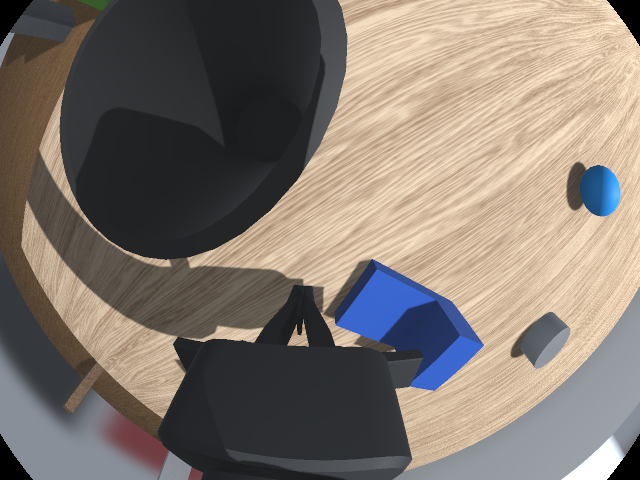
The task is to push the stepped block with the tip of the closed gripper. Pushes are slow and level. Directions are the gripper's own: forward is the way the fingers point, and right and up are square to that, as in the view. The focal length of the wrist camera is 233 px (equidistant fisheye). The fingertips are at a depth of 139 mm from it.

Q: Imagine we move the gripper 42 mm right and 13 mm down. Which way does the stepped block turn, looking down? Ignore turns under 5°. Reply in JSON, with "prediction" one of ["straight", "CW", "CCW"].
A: {"prediction": "straight"}

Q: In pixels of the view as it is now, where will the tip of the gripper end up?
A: (368, 312)

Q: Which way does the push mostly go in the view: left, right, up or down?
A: right

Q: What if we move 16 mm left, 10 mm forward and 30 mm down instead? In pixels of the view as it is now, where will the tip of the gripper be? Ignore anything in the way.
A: (282, 320)
